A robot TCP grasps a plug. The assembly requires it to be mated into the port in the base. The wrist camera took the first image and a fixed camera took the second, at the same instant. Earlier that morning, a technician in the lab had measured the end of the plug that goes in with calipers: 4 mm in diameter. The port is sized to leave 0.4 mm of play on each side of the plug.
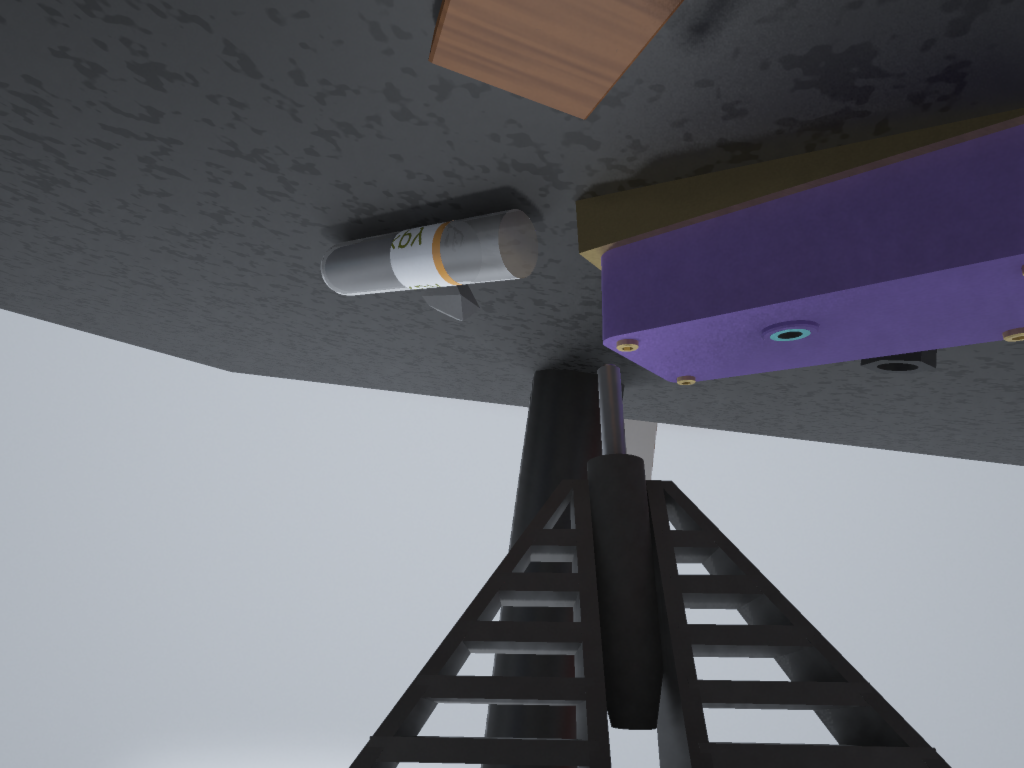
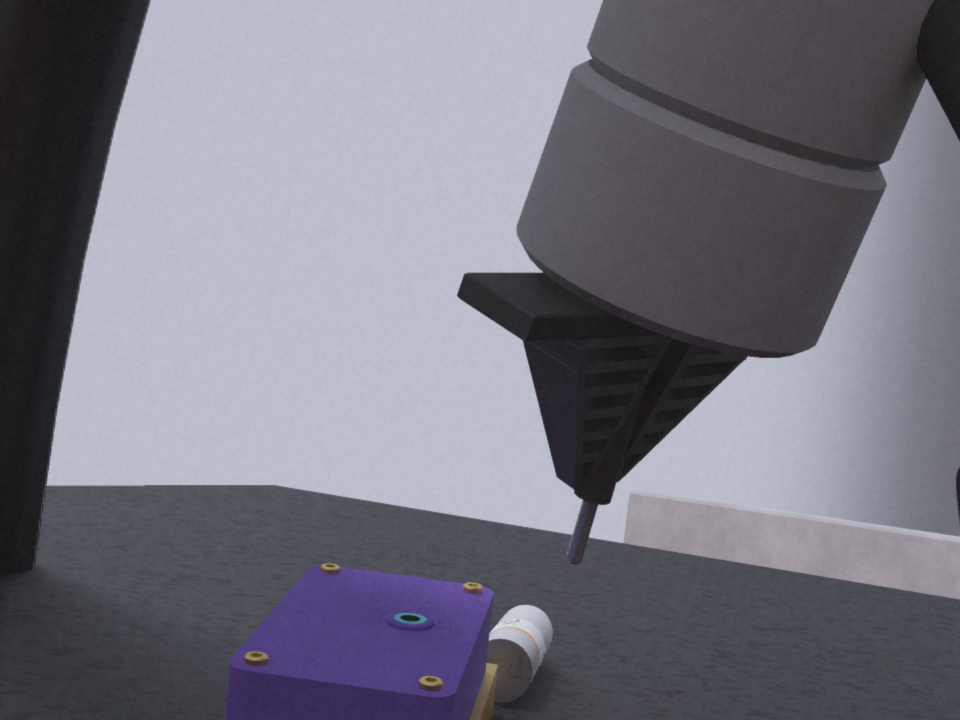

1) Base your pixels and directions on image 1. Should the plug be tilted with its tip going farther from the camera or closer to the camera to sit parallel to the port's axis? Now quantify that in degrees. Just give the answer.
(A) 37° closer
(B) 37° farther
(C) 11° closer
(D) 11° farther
C
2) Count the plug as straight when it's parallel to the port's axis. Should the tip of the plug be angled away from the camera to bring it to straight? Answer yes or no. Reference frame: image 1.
no
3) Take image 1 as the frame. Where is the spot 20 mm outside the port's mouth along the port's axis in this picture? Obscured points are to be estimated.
(800, 428)
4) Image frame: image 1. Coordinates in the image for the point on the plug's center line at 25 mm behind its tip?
(618, 504)
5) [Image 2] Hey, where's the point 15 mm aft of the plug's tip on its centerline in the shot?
(589, 507)
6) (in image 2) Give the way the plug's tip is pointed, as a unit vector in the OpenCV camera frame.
[-0.24, 0.93, 0.28]
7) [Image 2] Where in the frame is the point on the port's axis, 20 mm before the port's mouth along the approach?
(418, 536)
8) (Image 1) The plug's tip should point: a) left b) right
b
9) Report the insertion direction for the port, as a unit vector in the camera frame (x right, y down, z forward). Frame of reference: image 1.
[0.02, -0.97, 0.25]
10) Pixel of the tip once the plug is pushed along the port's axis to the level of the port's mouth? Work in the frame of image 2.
(567, 608)
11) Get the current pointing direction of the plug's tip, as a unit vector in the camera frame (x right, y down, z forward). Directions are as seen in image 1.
[0.01, -0.90, 0.44]
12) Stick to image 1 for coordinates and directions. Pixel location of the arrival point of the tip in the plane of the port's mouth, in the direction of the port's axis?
(607, 305)
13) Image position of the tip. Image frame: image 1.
(608, 367)
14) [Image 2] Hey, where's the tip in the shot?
(573, 561)
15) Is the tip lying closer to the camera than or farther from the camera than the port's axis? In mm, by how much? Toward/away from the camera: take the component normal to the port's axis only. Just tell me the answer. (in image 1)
27.1 mm closer
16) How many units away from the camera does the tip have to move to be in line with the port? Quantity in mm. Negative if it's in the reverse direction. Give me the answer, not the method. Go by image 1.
27.1
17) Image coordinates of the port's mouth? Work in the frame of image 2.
(410, 618)
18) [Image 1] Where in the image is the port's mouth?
(789, 335)
